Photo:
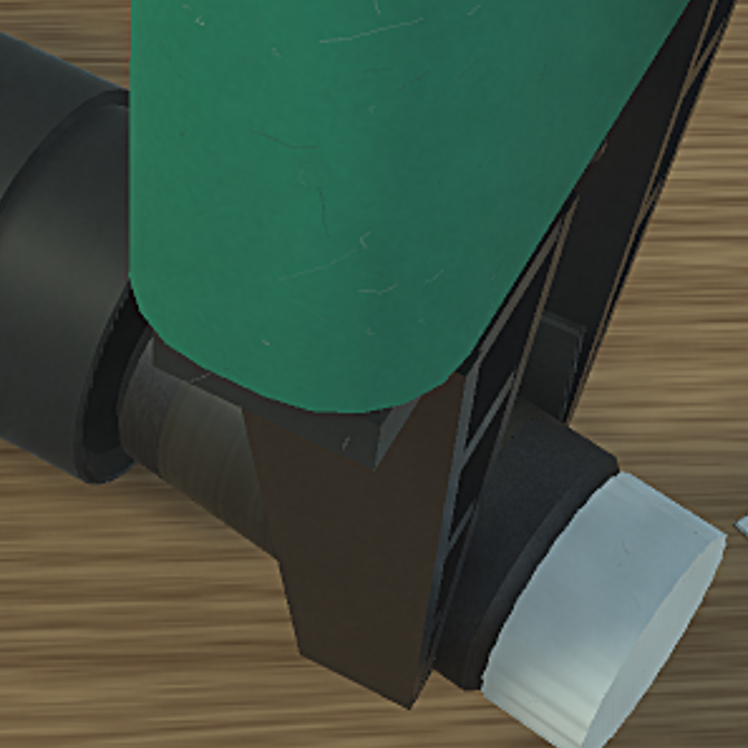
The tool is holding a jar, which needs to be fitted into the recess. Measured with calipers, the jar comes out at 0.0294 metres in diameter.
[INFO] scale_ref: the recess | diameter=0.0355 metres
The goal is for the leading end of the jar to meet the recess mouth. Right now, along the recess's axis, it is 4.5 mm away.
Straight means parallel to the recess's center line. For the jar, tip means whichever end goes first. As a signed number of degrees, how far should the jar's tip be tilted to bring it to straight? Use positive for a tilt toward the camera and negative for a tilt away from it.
+4.9°

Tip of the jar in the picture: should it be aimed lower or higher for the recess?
lower

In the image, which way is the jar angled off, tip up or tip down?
Tip up

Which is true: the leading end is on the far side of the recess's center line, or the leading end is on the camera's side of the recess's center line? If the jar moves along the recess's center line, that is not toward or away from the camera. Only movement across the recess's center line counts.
Camera's side

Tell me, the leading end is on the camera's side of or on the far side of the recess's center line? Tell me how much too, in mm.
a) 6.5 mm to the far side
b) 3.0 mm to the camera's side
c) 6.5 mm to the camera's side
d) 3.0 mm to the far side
c

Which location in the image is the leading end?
[189, 339]

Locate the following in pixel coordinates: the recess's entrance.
[174, 325]

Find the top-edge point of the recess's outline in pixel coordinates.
[240, 191]

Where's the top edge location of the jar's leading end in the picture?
[249, 246]

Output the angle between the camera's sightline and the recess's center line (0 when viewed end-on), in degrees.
72.4°

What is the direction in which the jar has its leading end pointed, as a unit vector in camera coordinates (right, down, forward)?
[-0.79, -0.49, 0.38]

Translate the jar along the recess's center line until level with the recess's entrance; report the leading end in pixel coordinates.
[156, 323]
